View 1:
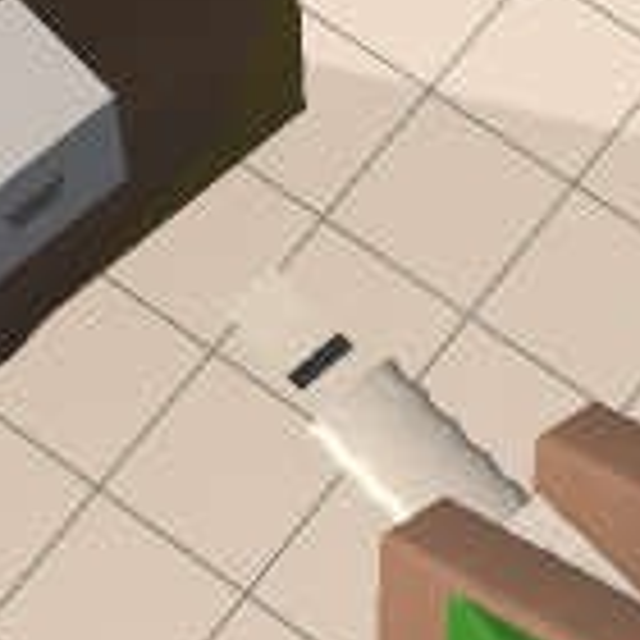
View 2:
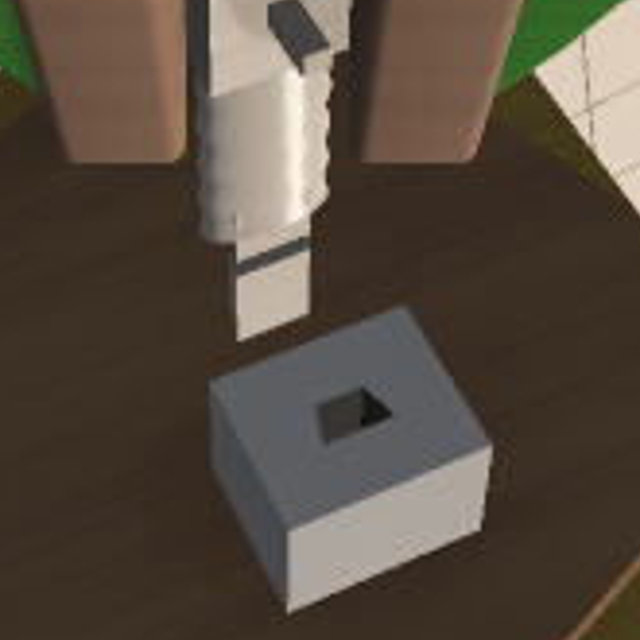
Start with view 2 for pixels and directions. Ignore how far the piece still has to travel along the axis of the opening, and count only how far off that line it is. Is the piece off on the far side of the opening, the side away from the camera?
No
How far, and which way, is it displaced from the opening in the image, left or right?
6.7 mm left
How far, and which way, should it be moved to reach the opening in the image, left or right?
6.7 mm right
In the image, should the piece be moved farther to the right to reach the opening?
Yes
